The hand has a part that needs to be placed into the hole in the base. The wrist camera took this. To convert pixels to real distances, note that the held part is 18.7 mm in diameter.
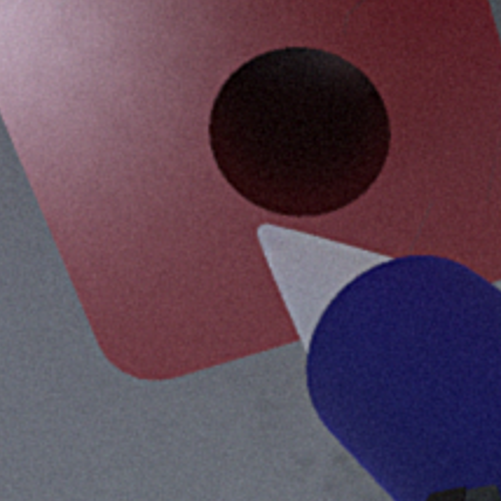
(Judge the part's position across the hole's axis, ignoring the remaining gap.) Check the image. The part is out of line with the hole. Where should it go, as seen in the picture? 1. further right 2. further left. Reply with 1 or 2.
1

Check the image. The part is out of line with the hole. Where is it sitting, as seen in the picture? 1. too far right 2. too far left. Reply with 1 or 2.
2

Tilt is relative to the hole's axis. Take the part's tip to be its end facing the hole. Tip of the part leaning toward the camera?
No

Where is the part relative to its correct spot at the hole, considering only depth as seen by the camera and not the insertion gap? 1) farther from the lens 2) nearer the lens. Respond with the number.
1

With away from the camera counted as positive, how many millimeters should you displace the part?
-7.4 mm

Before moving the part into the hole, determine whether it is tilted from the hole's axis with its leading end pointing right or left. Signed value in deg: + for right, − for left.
-18

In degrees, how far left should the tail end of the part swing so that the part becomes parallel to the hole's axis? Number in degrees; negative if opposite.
18
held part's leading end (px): (265, 232)
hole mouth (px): (300, 133)
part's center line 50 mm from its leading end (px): (444, 386)
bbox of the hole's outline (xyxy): [208, 47, 390, 216]
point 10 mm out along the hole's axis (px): (299, 159)
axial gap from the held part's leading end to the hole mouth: 13.4 mm
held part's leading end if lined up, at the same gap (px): (299, 168)
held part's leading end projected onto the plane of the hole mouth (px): (269, 193)
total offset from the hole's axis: 8.0 mm
